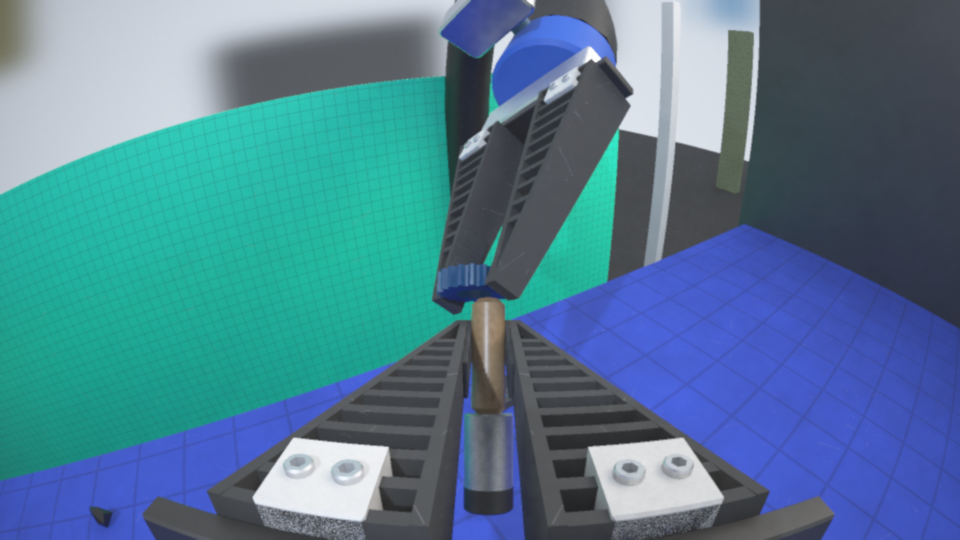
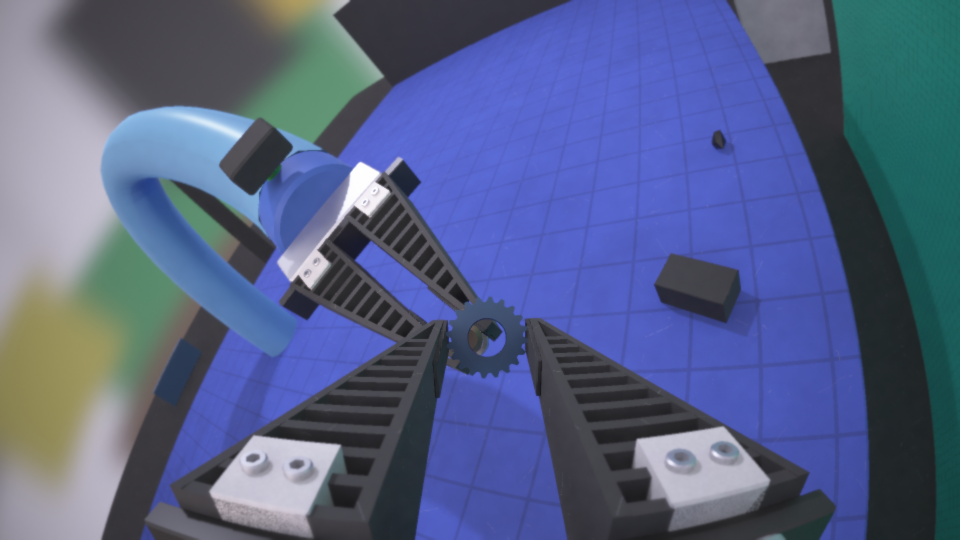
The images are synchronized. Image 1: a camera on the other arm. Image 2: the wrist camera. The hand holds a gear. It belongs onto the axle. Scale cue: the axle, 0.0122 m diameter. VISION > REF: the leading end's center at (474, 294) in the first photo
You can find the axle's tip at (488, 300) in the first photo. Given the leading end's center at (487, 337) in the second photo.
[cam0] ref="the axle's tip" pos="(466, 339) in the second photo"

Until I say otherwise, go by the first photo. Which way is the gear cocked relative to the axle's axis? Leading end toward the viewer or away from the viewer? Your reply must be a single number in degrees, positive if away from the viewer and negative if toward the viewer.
0
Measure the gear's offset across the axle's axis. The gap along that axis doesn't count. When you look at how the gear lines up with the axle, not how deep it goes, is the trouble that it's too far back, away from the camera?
Yes
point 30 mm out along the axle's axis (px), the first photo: (488, 224)
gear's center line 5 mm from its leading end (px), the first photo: (474, 281)
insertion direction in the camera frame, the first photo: [0.00, 0.96, -0.28]
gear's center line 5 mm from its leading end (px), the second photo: (487, 337)
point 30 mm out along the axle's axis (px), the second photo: (461, 337)
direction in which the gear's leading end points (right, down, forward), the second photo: [0.00, 0.17, 0.99]
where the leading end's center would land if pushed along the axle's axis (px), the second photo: (487, 338)
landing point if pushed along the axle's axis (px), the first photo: (474, 303)
